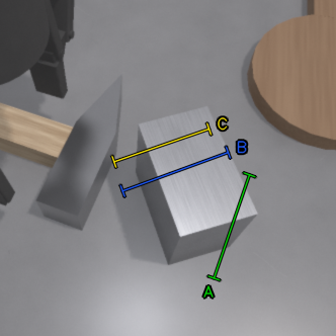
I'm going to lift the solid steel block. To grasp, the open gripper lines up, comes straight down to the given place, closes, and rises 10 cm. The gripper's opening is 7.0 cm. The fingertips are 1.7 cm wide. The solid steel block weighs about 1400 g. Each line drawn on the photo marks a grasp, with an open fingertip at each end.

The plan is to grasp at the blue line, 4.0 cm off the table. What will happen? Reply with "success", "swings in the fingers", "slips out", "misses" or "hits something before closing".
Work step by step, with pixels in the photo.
Open fingertips: [122, 191] and [228, 152]
Way in: clear.
The fingers overlap it by 2.2 cm from their tips.
Width at the pads: 4.2 cm
Once gripped, the pads press on it head-on.
Weight: about 1400 g
Center of mass: [186, 189], 1.0 cm horizontally from the middle of where it's gripped
The pads can hold that.
Answer: success
